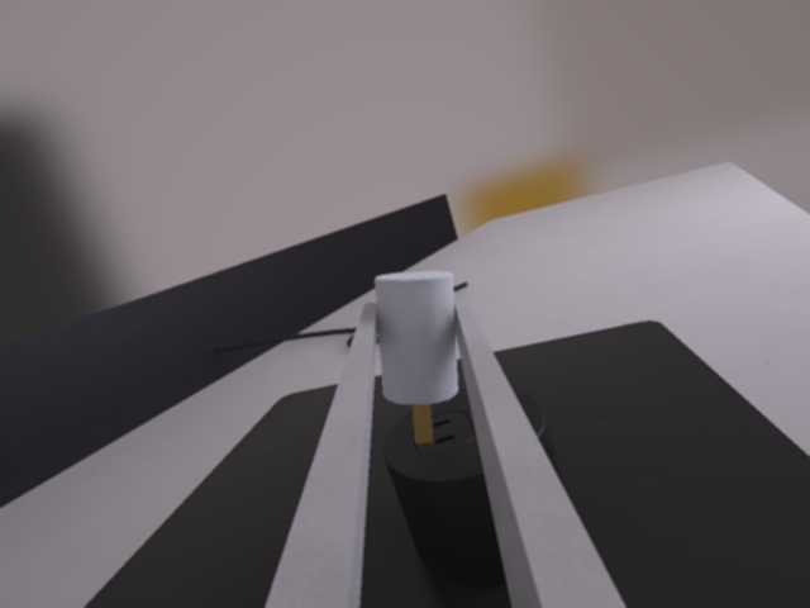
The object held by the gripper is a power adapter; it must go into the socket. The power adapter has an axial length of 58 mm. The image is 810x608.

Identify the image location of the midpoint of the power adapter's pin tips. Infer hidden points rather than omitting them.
[423, 434]
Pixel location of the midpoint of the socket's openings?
[442, 430]
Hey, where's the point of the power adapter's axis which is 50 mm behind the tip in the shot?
[414, 298]
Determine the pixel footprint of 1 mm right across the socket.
2.5
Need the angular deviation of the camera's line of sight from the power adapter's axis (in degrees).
64°
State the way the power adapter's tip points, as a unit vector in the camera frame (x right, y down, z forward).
[0.06, 0.99, 0.16]
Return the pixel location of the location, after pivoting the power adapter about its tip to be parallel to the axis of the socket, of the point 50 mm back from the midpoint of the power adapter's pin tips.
[381, 306]
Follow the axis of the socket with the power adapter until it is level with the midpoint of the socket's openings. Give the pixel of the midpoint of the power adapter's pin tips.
[428, 452]
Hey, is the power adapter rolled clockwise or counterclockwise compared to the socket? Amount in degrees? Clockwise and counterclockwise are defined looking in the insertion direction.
clockwise, 3°
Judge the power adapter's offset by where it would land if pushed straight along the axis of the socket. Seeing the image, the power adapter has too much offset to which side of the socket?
The left
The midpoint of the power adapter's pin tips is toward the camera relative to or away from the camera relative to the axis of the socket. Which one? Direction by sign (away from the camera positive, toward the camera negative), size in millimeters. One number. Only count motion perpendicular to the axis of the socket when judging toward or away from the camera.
-12.1
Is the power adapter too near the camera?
Yes
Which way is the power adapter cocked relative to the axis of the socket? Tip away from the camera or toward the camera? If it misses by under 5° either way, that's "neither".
neither
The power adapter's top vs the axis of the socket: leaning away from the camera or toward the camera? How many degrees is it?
away, 3°
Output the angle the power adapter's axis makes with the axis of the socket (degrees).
14°
